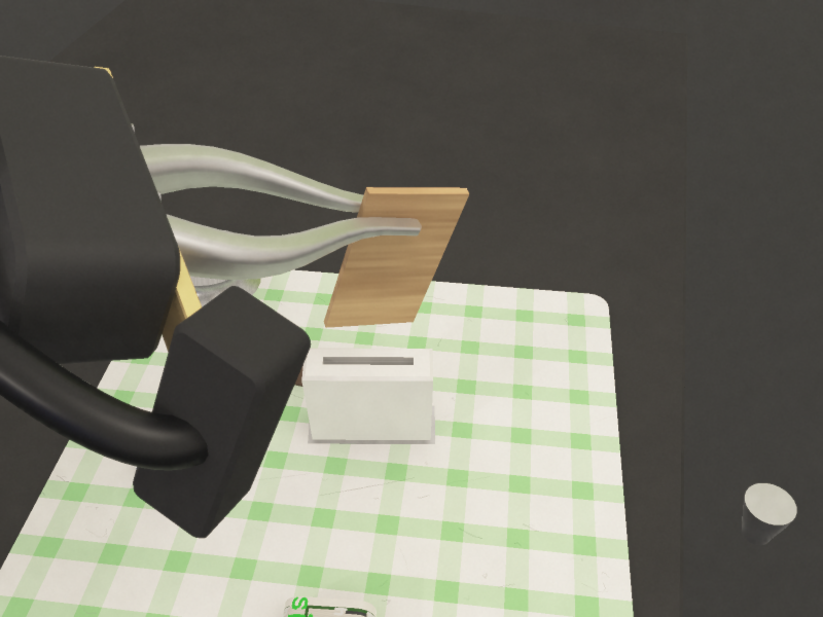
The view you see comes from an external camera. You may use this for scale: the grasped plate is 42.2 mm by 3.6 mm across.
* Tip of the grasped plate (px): (369, 322)
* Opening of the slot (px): (368, 360)
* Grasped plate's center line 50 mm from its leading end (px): (398, 244)
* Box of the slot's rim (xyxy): [322, 356, 413, 364]
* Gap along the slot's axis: 28 mm
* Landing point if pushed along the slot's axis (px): (371, 357)
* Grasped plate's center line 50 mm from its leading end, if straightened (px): (364, 247)
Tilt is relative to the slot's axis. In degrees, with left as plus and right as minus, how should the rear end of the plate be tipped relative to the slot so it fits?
+16°
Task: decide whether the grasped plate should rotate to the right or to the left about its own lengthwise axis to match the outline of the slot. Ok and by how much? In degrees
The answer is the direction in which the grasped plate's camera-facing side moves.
Left, 18 degrees
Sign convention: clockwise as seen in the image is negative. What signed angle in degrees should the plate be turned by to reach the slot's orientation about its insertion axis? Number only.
-18
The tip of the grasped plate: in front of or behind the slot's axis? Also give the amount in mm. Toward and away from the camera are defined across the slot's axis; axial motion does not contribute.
Behind, 2 mm
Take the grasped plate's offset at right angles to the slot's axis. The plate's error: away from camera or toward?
Away from the camera.
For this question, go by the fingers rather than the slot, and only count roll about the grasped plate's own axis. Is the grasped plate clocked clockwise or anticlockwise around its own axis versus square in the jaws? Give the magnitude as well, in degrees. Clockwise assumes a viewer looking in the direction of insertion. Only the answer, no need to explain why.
Clockwise, 7 degrees
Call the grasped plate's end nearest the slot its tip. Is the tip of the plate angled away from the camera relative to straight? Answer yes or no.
no
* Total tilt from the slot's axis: 16 degrees
